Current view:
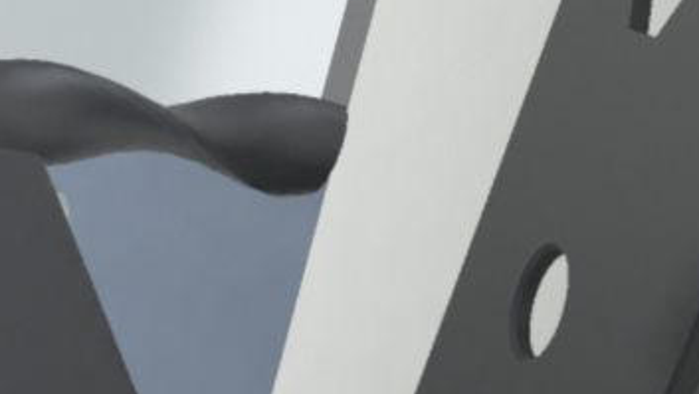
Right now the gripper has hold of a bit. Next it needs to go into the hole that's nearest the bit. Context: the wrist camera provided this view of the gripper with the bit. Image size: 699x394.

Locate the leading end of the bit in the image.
(326, 150)
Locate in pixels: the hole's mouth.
(537, 301)
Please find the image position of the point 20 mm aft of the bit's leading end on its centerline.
(152, 128)
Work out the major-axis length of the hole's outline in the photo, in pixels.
112
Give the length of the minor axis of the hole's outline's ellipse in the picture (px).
46
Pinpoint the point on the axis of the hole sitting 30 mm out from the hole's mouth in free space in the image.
(261, 219)
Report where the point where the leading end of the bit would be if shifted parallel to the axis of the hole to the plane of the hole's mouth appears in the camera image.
(584, 224)
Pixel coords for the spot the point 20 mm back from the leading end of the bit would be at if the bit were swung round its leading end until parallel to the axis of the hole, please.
(143, 97)
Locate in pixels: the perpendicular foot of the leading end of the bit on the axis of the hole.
(291, 228)
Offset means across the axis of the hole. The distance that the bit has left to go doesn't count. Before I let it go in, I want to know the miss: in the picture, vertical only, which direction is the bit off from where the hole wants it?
Up
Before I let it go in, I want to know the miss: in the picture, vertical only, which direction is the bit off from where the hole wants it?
Up
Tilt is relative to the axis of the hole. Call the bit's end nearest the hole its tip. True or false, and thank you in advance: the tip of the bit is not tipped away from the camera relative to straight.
False
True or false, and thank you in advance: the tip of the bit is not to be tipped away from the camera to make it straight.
True
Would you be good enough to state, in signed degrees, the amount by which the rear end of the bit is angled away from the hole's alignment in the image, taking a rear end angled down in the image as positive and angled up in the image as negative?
+9°
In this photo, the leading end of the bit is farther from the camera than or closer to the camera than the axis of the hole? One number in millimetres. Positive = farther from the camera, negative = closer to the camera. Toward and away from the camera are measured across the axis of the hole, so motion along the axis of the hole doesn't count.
-6.0
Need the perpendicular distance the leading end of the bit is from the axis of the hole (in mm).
11.1
